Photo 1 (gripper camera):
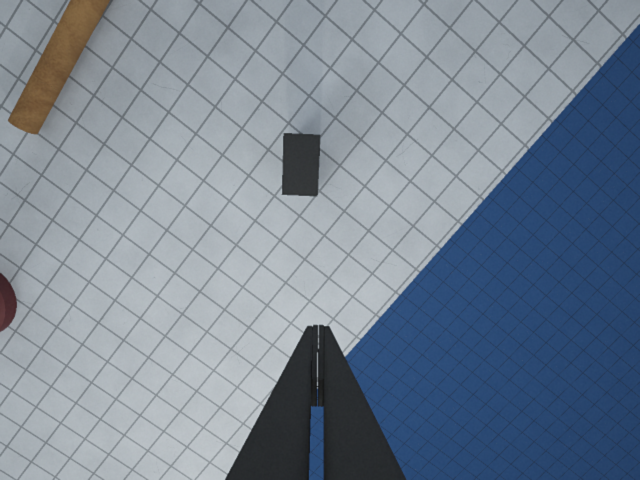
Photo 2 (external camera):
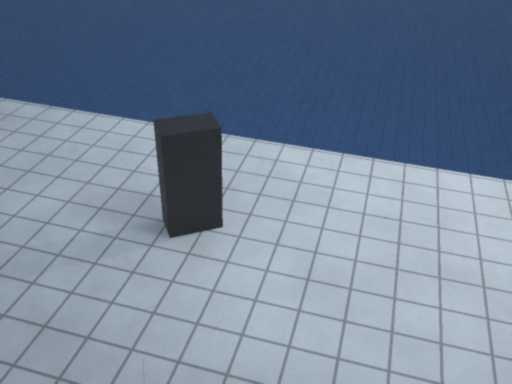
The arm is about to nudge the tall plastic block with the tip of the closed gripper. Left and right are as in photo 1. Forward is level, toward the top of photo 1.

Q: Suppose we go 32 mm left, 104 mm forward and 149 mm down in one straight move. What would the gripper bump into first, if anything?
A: Nothing
